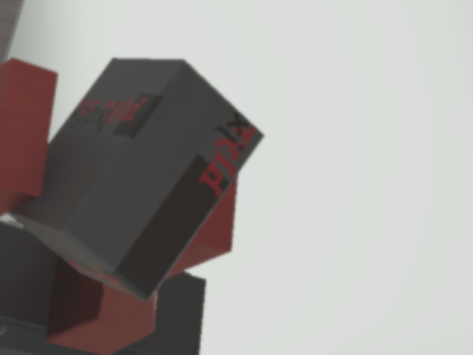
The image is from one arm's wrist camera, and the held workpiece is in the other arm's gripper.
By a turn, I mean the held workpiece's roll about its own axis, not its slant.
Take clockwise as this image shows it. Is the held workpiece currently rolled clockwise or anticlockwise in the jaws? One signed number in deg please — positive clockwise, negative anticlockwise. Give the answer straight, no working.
+22
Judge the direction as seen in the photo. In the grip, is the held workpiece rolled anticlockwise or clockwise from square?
clockwise
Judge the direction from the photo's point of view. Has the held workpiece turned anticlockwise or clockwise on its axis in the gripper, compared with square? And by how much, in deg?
clockwise, 22°
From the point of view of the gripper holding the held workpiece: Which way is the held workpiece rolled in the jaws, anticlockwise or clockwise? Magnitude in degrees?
anticlockwise, 22°
